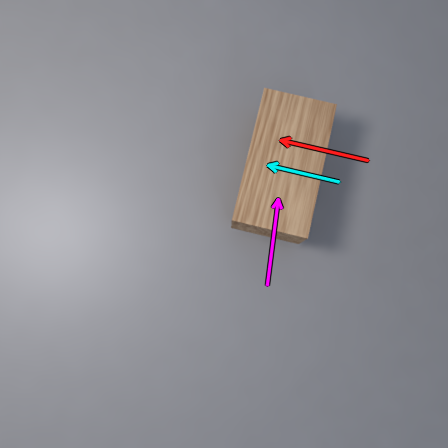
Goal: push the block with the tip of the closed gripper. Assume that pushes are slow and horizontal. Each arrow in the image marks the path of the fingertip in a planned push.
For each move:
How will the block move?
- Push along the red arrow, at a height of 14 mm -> It slides, and turns counterclockwise by about 30° (seen from above).
